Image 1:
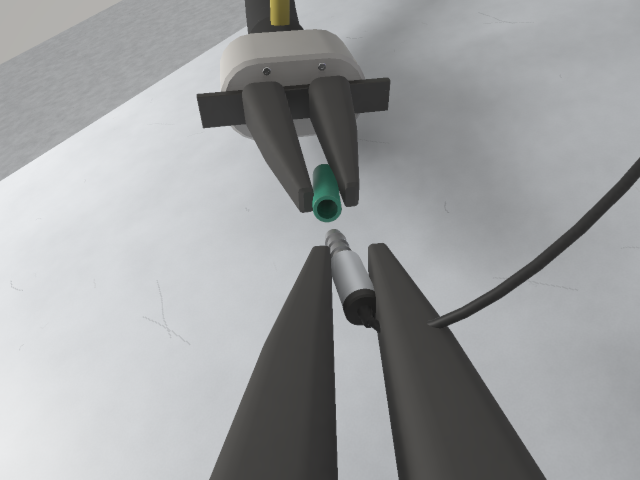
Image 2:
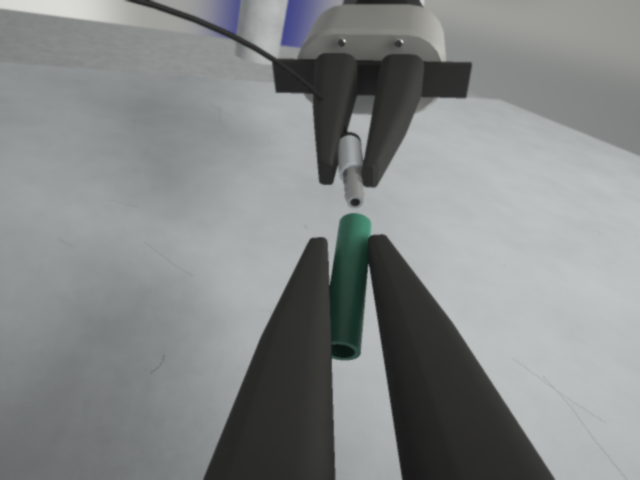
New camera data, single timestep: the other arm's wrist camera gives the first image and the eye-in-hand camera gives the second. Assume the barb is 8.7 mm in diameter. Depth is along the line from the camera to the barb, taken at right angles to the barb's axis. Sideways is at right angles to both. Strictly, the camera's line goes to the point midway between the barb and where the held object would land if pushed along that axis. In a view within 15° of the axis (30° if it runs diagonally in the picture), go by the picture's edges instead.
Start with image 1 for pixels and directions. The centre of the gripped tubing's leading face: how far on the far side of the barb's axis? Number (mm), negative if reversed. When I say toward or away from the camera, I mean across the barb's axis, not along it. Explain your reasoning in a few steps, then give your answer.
Image 1: leading end at [327, 209], barb at [333, 236]
Image 2: leading end at [355, 223], barb at [355, 202]
Let g be the gap along the axis, d the offset away from image 1's camera, and s the offset to the right in image 1
s ≈ 2.2 mm
In image 1 it looks 11.9 mm out along the axis: 0.53 g - 0.85 d + 0.01 s = 11.9
In image 2 it looks 8.3 mm out along the axis: 0.62 g + 0.72 d - 0.3 s = 8.3
Solving: g = 17.8 mm, d = -2.9 mm
So: -2.9
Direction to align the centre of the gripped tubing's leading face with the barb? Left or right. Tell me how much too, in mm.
Left, 2.2 mm
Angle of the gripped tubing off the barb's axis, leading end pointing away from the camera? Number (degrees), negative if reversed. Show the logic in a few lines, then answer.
Leading end at [327, 209]
50 mm back along its center line: [324, 177]
If it were straight, that would be at [309, 168]
The difference has a component of 13.4 px farther from the camera
At about 1.73 px/mm, that's 13.4 / 1.73 = 7.7 mm
Its tail end leans asin(7.7 / 50) = 9° that way, so its leading end points closer to the camera
So: -9
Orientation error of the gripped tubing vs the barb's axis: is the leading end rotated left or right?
Left
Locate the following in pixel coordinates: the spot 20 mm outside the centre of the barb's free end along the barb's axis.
[324, 214]
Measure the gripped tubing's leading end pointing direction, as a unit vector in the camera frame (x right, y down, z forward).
[0.03, 0.40, -0.92]
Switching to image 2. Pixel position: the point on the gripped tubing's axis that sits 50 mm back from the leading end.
[341, 339]
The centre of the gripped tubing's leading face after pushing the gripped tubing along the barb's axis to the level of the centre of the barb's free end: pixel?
[352, 195]
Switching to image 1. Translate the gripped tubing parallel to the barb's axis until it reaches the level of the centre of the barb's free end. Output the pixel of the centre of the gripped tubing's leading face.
[335, 228]
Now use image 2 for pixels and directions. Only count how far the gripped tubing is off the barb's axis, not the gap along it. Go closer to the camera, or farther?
Farther.
